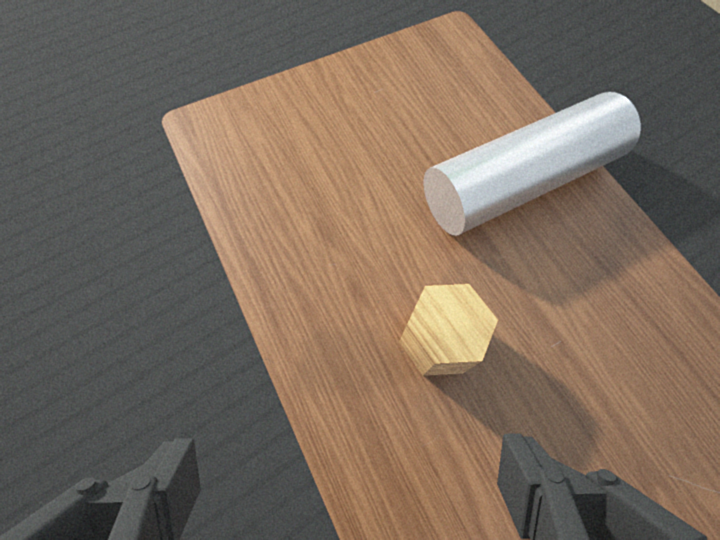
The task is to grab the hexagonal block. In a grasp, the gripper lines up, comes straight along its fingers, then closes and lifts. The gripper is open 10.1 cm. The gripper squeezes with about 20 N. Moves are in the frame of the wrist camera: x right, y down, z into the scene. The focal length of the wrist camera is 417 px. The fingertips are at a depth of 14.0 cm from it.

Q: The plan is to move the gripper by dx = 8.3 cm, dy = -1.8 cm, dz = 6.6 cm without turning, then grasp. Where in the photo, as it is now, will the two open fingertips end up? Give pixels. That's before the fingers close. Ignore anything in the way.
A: (419, 364) and (622, 362)

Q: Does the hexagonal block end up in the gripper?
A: No.

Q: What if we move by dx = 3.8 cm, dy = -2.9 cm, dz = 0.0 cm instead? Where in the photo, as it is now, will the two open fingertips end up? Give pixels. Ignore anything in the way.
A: (313, 376) and (612, 373)

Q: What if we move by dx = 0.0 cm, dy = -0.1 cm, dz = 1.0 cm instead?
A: (208, 448) and (490, 443)

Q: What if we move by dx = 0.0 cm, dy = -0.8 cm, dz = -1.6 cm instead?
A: (177, 461) and (517, 455)

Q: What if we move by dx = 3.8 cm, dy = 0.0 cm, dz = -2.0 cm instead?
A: (305, 496) and (653, 490)

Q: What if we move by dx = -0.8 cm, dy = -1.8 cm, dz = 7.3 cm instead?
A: (237, 362) and (435, 360)

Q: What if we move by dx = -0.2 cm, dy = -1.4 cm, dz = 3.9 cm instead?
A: (229, 388) and (465, 385)
